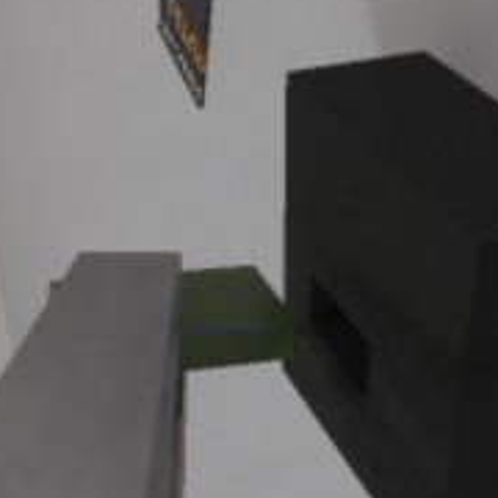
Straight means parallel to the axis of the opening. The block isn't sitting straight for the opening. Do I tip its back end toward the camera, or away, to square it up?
Away
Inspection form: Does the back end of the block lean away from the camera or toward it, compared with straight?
The back end leans 5° toward the camera.
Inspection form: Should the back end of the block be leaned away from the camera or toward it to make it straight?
The back end should be leaned 5° away from the camera.
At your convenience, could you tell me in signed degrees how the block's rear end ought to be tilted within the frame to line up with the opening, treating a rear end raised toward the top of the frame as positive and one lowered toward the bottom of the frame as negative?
-7°
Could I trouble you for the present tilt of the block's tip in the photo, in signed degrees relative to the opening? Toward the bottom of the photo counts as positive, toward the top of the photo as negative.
+7°
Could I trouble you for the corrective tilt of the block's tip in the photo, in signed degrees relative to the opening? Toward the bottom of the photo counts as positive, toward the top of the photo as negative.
-7°
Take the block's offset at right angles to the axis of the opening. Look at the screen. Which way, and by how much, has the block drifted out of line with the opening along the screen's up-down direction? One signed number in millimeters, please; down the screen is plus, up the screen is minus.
-6.1 mm
